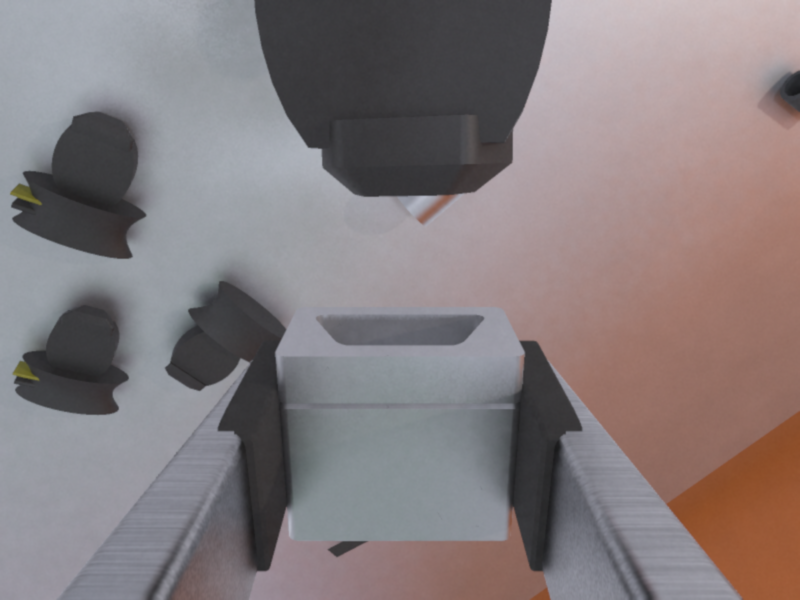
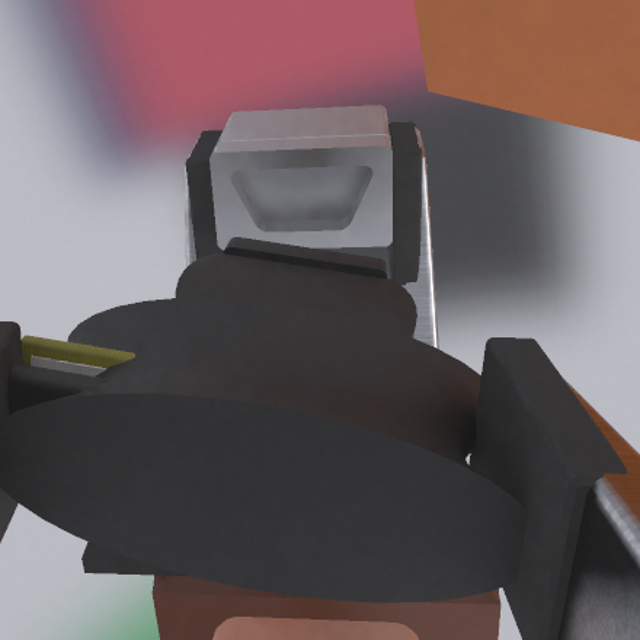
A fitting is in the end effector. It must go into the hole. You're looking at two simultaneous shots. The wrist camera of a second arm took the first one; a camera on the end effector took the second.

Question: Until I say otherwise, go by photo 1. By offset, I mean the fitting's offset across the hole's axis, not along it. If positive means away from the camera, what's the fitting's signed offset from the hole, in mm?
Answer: -5.7 mm

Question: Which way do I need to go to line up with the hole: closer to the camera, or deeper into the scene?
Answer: Deeper into the scene.

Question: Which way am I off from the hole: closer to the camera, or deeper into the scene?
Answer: Closer to the camera.

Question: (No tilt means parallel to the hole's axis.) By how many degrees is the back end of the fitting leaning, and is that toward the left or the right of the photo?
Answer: 2°, toward the left.

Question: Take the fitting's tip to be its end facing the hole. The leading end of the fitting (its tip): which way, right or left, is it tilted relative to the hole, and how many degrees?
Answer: Right, 2°

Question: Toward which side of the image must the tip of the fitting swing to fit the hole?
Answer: Left

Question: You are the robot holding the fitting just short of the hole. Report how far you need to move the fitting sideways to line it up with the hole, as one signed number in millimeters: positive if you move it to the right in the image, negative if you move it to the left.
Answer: -1.3 mm

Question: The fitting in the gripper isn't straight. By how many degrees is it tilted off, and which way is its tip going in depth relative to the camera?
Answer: 5°, tip toward the camera

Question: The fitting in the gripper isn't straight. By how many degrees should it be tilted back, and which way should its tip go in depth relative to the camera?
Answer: 5°, tip away from the camera

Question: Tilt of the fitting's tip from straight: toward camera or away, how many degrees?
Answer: Toward, 5°
